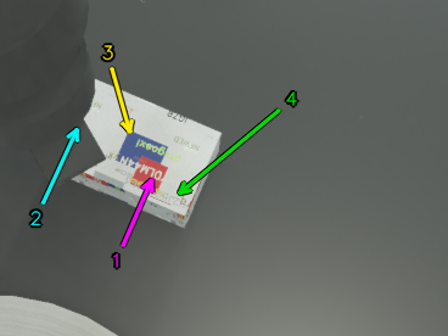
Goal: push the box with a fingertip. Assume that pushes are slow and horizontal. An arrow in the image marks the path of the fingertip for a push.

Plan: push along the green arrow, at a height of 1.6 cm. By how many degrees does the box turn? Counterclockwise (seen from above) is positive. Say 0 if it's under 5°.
-33
